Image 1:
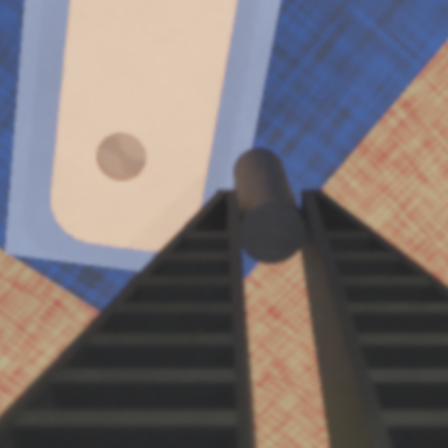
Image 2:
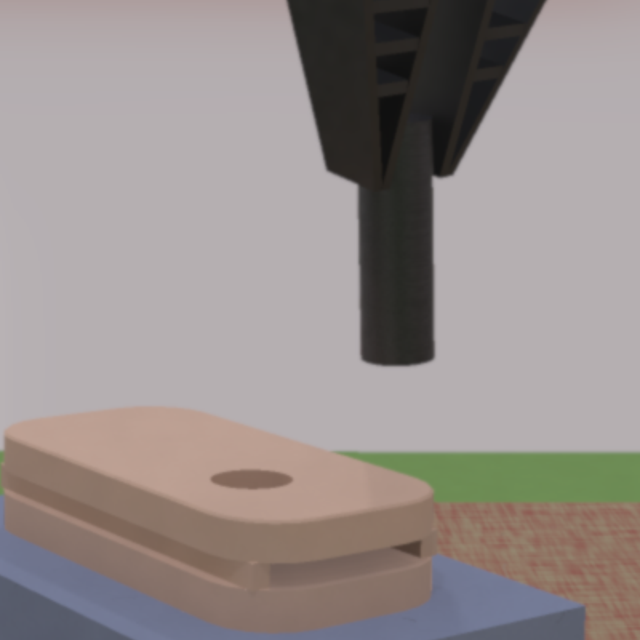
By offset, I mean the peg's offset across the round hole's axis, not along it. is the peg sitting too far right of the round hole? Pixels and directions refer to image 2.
yes
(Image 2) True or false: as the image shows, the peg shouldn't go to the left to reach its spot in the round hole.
False
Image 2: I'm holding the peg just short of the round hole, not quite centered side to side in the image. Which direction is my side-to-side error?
Rightward.
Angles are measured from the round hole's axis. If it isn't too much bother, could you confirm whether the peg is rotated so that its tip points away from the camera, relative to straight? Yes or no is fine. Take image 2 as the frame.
Yes
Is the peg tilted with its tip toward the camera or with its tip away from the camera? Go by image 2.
It's tilted 4° with its tip away from the camera.
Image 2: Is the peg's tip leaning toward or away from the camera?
It's leaning away from the camera.
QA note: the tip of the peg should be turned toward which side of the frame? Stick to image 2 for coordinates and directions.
Left
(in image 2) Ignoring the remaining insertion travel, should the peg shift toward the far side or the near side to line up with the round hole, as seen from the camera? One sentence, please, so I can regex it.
It should shift toward the near side.
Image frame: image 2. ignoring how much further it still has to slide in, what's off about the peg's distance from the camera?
it's too far
